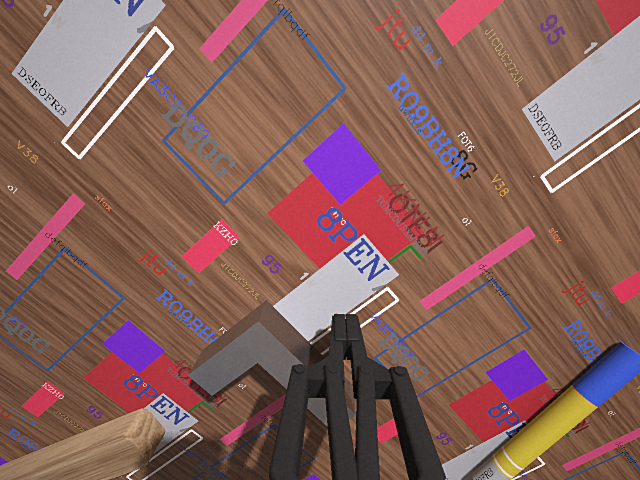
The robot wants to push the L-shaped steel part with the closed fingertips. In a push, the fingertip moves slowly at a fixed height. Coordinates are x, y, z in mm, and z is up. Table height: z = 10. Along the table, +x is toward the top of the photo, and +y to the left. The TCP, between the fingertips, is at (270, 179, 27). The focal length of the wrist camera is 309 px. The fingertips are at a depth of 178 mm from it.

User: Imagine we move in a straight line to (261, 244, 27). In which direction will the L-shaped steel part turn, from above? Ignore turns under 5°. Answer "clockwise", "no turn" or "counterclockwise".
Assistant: counterclockwise

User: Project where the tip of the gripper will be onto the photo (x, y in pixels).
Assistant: (233, 335)

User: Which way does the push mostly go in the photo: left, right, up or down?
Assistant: left

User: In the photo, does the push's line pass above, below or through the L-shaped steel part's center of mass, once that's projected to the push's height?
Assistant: Above it

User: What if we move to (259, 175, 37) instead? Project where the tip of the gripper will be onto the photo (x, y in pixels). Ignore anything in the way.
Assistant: (350, 350)

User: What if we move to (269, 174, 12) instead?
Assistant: (351, 310)

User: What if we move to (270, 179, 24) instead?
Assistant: (344, 321)

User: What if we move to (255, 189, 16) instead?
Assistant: (326, 334)
